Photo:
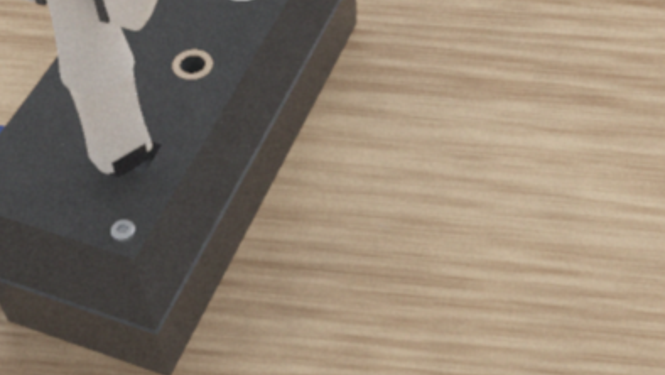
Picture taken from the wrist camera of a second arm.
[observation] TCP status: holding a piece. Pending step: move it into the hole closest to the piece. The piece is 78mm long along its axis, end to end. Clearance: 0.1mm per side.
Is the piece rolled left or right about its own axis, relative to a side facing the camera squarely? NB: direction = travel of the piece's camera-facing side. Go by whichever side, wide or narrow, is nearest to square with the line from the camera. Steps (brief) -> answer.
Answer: Across its lower end, its midline runs from (116, 170) to (133, 160)
Square to the camera, that would run from (114, 167) to (134, 162)
So it's rolled about 20° right
Answer: Right

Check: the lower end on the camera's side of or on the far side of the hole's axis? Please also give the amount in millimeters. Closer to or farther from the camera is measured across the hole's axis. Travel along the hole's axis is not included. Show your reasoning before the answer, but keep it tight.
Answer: Lower end at (124, 165), hole at (135, 153)
Gap along the axis ≈ 1.6 mm
Pushed straight in, it lands at (125, 169)
Its miss has a component of 13.0 px towards the camera
Scale that way ≈ 3.3 px/mm
Offset = 13.0 / 3.3 = 3.9 mm
Answer: Camera's side, 3.9 mm

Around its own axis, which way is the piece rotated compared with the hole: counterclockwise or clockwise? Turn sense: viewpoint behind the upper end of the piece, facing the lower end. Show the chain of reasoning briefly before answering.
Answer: Across its lower end, its midline runs from (116, 170) to (133, 160)
Matched to the hole, that would run from (119, 172) to (129, 157)
So it's rolled about 30° clockwise
Answer: Clockwise

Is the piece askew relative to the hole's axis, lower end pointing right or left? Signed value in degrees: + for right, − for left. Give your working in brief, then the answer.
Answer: Lower end at (124, 165)
30 mm back along its center line: (100, 76)
If it were straight, that would be at (100, 76)
The difference has a component of 0.0 px right
At about 4.89 px/mm, that's 0.0 / 4.89 = 0.0 mm
Its upper end leans asin(0.0 / 30) = 0° that way
Answer: 0

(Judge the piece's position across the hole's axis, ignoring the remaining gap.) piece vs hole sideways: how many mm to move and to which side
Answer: 3.1 mm, right

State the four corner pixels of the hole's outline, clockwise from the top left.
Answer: (127, 134), (162, 144), (144, 173), (108, 162)

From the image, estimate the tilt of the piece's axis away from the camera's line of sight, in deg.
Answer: 40°

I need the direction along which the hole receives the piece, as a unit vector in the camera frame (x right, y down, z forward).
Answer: [0.00, 0.62, 0.79]

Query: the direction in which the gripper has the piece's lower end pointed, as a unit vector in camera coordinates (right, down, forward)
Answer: [0.00, 0.62, 0.79]
